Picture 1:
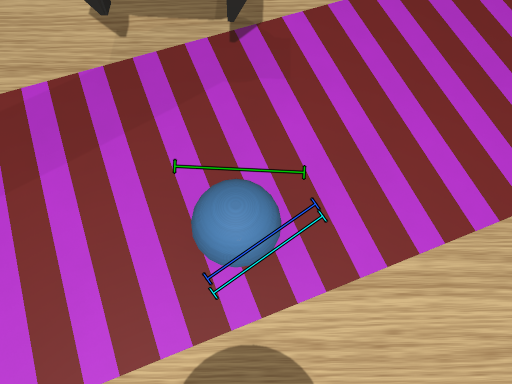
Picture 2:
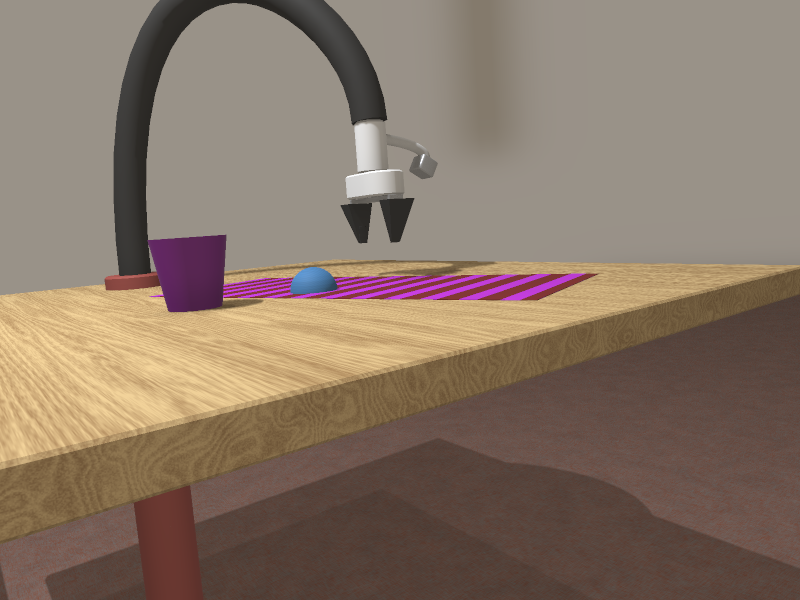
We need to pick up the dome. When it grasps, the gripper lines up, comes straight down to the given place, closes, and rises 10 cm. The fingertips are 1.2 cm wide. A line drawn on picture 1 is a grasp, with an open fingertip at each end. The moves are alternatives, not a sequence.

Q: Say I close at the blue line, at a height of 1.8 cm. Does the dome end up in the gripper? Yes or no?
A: No

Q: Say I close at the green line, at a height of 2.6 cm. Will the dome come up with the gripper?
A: No.

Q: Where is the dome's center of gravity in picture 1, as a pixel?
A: (236, 217)
